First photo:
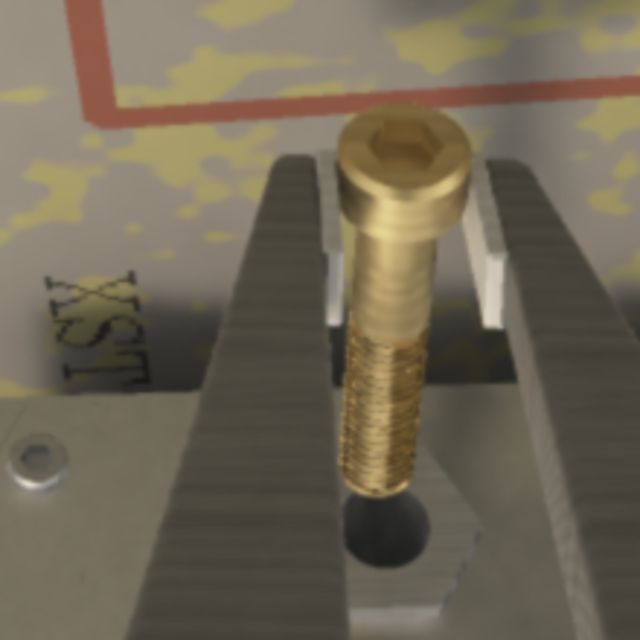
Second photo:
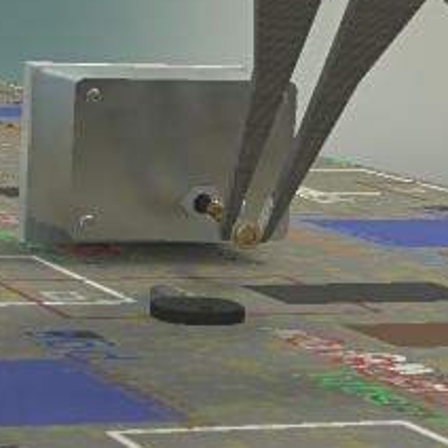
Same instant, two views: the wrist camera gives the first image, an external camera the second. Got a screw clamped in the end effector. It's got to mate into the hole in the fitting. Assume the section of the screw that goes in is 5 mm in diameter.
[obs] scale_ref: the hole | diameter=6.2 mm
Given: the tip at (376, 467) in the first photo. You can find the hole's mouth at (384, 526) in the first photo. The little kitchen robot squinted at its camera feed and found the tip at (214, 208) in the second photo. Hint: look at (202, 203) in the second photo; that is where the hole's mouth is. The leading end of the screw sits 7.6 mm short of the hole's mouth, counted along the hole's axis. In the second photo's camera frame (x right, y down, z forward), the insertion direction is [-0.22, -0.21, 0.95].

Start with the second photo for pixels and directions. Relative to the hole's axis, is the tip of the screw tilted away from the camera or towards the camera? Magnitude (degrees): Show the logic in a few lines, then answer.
Tip at (214, 208)
30 mm back along its center line: (248, 236)
If it were straight, that would be at (250, 221)
The difference has a component of 4.5 px away from the camera
At about 3.22 px/mm, that's 4.5 / 3.22 = 1.4 mm
Its tail end leans asin(1.4 / 30) = 3° that way, so its tip points towards the camera
So: towards, 3°

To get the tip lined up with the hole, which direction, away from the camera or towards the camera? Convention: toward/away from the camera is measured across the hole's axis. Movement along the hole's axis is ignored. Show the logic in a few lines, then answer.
The second photo: tip at (214, 208), hole at (202, 203)
The first photo: tip at (376, 467), hole at (384, 526)
Let g be the gap along the axis, d the offset away from the second photo's camera, and s the offset downward in the second photo
s ≈ 0.0 mm
In the second photo it looks 3.7 mm out along the axis: 0.36 g + 0.93 d = 3.7
In the first photo it looks 3.6 mm out along the axis: 0.45 g + 0.1 d + 0.89 s = 3.6
Solving: g = 7.8 mm, d = 1.0 mm
So: towards

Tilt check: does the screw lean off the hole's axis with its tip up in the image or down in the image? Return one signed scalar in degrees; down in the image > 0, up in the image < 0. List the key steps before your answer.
Tip at (214, 208)
30 mm back along its center line: (248, 236)
If it were straight, that would be at (250, 221)
The difference has a component of 14.7 px down in the image
At about 3.49 px/mm, that's 14.7 / 3.49 = 4.2 mm
Its tail end leans asin(4.2 / 30) = 8° that way, so its tip points up in the image
So: -8
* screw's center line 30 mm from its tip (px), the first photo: (404, 150)
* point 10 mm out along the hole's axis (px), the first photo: (394, 455)
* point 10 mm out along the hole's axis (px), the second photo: (214, 208)
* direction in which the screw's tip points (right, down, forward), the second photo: [-0.21, -0.36, 0.91]
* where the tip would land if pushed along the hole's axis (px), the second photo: (205, 205)
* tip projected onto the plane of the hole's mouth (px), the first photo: (368, 521)
